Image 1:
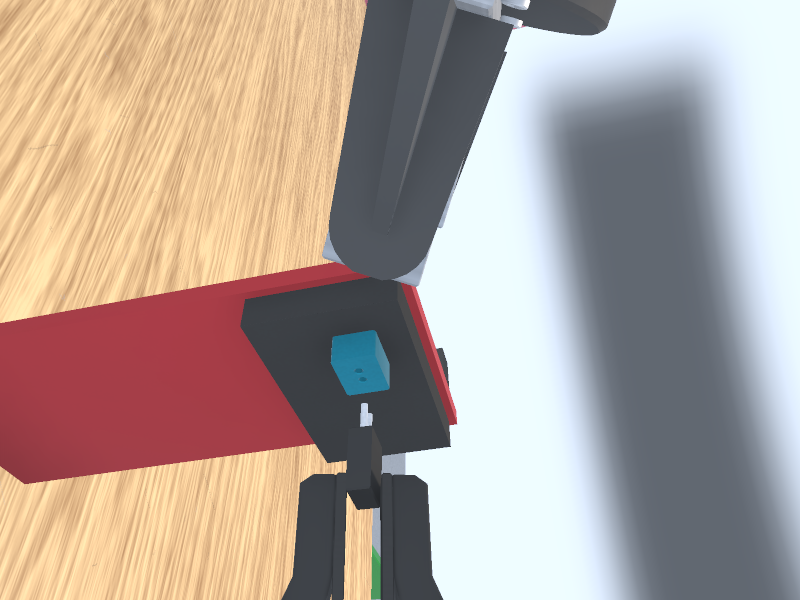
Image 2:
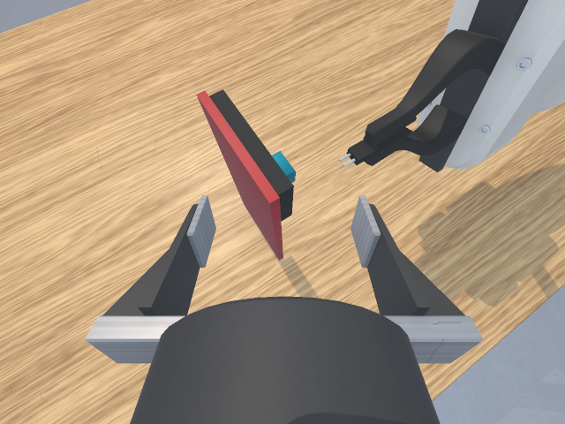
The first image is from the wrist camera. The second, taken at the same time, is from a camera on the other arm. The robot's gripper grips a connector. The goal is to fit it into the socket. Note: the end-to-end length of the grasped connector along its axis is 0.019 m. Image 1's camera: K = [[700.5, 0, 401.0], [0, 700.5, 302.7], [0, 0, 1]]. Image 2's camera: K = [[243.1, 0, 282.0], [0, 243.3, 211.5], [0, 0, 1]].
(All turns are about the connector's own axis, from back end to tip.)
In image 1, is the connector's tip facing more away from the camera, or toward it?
Away
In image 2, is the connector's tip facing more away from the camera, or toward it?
Toward
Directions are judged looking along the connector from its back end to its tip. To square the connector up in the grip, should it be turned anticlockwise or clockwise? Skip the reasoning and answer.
Clockwise
